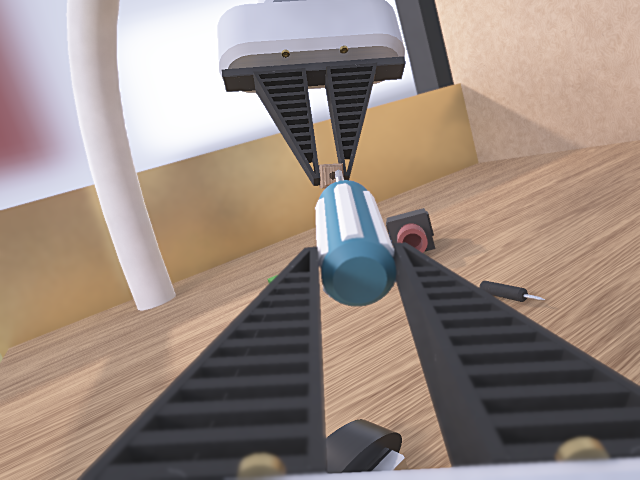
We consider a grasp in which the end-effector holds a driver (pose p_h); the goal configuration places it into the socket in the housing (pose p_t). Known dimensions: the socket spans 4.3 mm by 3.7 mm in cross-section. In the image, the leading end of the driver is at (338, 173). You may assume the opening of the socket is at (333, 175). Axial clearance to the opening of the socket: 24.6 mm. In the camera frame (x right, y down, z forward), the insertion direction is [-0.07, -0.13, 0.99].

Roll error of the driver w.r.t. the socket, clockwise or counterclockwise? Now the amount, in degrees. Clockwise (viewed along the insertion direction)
Can't tell exactly from this view: somewhere between 14 degrees clockwise and 21 degrees counterclockwise. I'd look again from closer, or from another side.

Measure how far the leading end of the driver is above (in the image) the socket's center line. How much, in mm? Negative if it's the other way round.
1.2

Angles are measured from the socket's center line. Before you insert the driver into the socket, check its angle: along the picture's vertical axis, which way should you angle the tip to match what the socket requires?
Down

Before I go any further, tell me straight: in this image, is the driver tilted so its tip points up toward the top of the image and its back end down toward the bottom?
Yes
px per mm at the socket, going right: 2.0
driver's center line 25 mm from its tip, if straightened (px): (345, 172)
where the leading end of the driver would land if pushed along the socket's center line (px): (333, 173)
